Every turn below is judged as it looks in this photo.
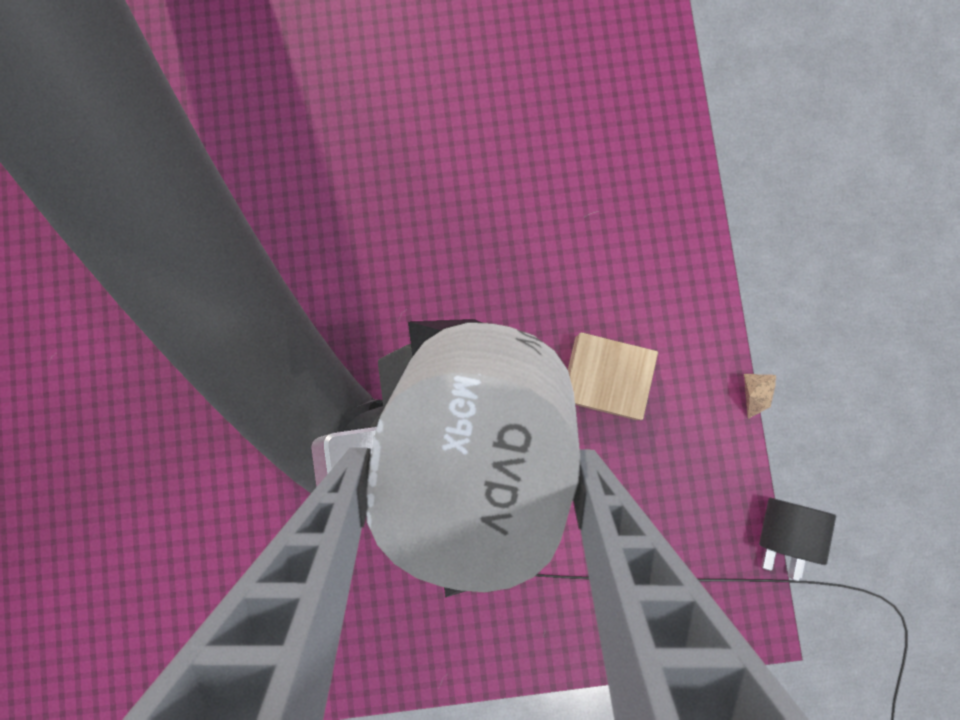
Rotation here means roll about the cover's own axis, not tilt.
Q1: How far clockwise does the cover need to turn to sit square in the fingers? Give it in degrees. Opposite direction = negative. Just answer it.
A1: -9
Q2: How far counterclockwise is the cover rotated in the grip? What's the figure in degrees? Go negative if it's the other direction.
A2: -9
